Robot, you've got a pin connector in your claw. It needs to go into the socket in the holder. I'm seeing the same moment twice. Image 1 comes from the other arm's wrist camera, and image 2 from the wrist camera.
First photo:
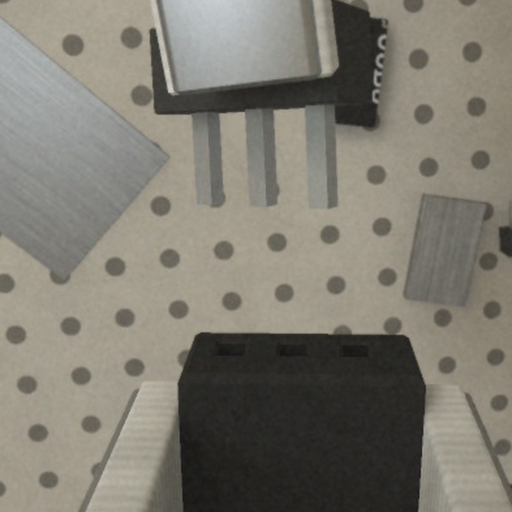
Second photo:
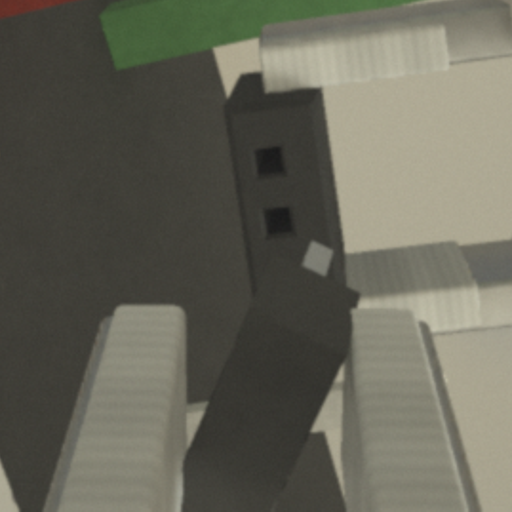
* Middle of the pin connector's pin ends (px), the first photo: (263, 205)
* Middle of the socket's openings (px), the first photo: (293, 347)
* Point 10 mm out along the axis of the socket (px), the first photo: (294, 299)
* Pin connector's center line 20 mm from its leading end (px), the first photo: (258, 90)
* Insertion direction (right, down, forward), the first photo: [-0.01, 0.97, 0.23]
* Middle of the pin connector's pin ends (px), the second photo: (290, 317)
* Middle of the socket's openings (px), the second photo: (277, 221)
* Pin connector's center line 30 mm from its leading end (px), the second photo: (248, 438)
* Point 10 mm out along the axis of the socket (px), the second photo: (274, 241)
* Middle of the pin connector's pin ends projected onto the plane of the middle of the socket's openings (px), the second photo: (297, 247)
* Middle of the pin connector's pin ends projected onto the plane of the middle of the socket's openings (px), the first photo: (264, 355)

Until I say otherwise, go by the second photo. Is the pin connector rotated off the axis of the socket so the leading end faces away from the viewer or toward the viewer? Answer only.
Toward

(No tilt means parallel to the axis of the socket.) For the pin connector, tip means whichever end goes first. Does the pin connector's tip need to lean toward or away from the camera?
It needs to lean away from the camera.

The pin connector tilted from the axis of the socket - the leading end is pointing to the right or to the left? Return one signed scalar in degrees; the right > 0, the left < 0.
7

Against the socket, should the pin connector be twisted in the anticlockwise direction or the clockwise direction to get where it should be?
anticlockwise

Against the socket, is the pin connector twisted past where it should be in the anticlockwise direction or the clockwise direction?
clockwise

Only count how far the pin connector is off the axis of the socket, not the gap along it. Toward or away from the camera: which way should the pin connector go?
Toward the camera

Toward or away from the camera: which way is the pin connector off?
Away from the camera

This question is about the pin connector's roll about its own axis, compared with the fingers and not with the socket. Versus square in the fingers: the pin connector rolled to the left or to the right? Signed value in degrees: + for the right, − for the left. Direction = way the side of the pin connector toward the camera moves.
21
